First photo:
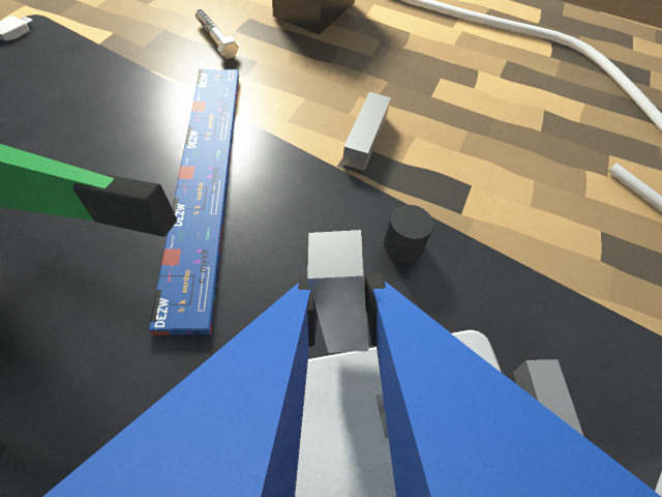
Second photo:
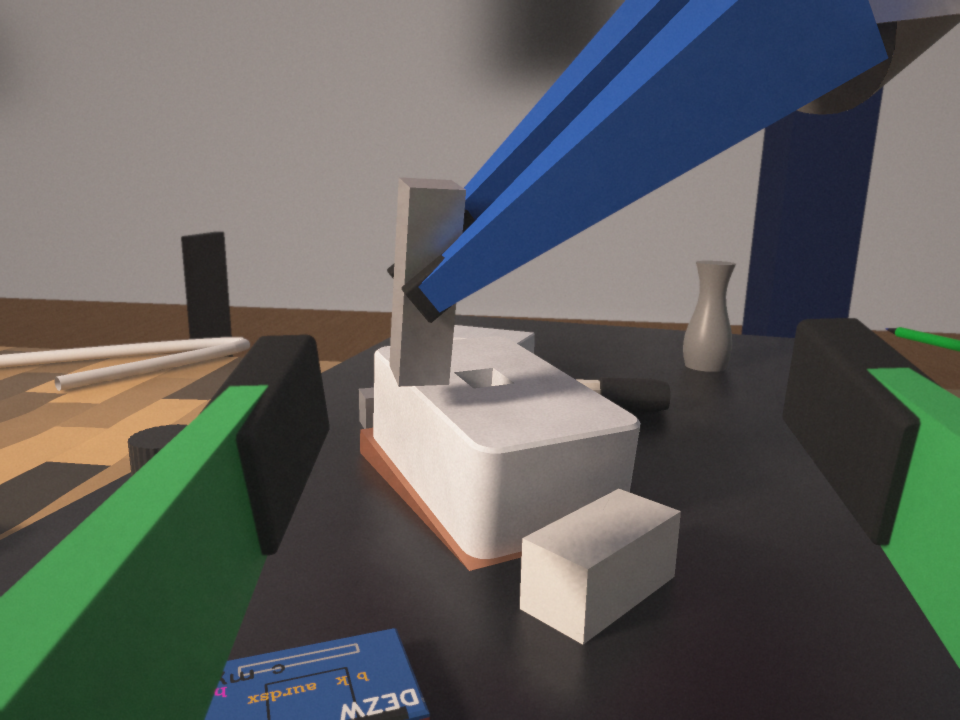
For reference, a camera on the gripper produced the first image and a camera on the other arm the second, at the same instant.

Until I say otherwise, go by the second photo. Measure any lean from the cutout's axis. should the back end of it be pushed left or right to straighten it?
left
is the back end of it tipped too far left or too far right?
right
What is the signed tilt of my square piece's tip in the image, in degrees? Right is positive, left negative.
-2°
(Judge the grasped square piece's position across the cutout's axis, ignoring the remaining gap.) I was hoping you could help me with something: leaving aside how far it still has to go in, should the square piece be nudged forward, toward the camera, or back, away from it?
back
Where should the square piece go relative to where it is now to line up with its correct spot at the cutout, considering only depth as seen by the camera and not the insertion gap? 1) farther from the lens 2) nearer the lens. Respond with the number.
1
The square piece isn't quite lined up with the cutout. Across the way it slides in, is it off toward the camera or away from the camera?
toward
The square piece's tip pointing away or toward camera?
away
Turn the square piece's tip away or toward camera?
toward
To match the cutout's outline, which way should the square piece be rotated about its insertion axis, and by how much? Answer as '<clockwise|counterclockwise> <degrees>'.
counterclockwise 10
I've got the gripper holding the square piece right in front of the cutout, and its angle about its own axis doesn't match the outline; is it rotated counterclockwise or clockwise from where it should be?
It's rotated 10° clockwise from where it should be.
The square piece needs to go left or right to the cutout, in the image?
Right
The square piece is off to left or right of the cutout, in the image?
Left
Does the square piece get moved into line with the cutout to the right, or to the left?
right
